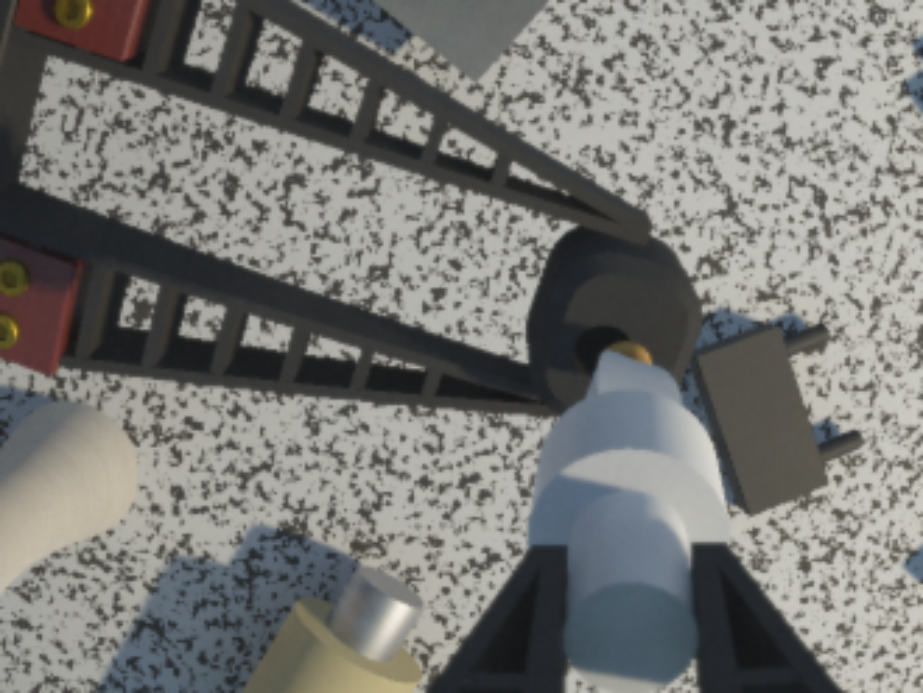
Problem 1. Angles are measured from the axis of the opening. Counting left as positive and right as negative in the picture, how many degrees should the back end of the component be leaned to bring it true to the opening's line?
-5°
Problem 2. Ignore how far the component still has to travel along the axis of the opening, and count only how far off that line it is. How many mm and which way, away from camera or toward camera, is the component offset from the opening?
1 mm away from the camera.
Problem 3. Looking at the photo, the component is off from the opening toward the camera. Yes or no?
No
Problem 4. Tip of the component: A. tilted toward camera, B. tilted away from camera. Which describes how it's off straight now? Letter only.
B
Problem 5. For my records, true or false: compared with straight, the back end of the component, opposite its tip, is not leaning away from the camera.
True
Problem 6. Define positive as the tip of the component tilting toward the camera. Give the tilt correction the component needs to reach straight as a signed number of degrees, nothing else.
5
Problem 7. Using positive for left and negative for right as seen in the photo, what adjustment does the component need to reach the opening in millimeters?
+2 mm
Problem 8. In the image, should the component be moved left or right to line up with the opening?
Left
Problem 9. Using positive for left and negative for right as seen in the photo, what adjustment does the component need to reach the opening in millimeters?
+2 mm
